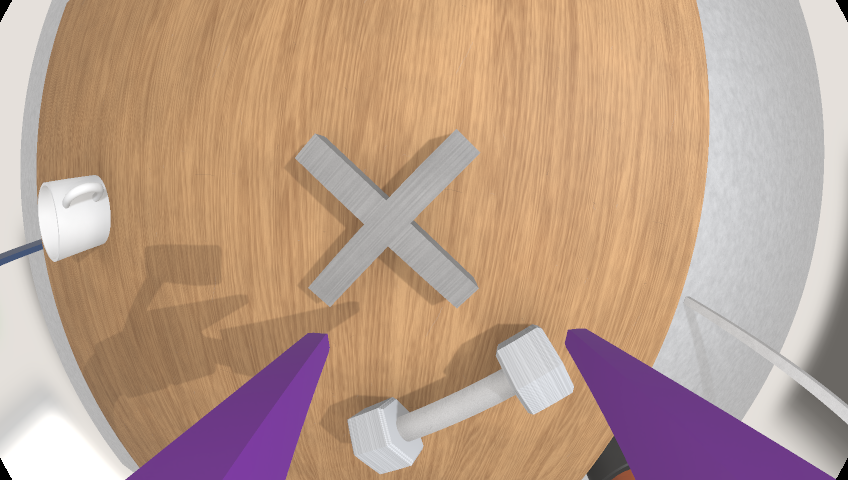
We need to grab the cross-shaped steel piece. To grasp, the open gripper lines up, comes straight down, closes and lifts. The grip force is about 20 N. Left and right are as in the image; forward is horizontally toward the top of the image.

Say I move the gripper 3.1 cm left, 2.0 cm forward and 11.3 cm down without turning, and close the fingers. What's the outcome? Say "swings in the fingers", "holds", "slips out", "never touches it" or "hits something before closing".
holds

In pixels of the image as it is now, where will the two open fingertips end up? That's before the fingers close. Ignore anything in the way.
(331, 222) and (450, 222)
